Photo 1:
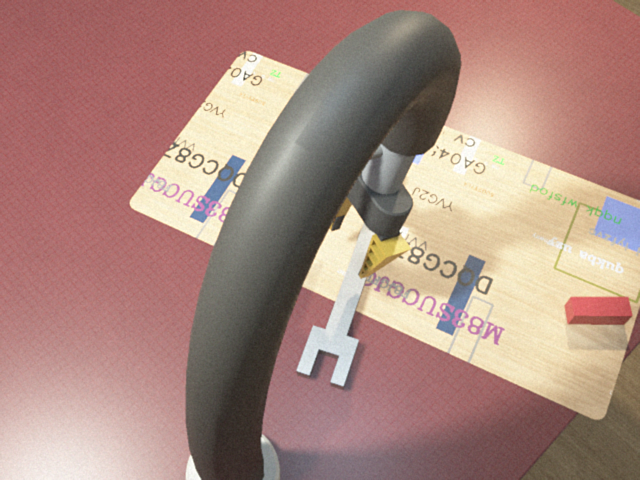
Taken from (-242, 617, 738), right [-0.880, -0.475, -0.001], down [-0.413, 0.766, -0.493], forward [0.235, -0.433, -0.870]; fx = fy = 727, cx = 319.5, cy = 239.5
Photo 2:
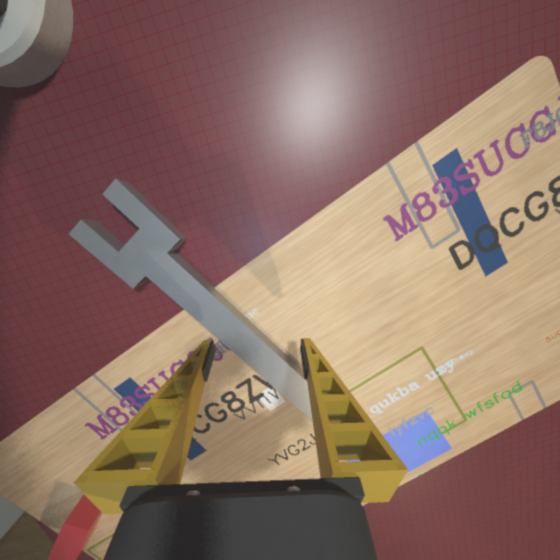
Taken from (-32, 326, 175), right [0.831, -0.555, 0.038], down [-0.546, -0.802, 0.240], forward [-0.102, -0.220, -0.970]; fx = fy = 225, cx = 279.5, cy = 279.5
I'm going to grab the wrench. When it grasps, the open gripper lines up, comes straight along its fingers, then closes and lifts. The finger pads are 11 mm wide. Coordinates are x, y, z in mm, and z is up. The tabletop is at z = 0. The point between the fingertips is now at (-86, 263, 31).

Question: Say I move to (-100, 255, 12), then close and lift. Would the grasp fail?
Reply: Yes.
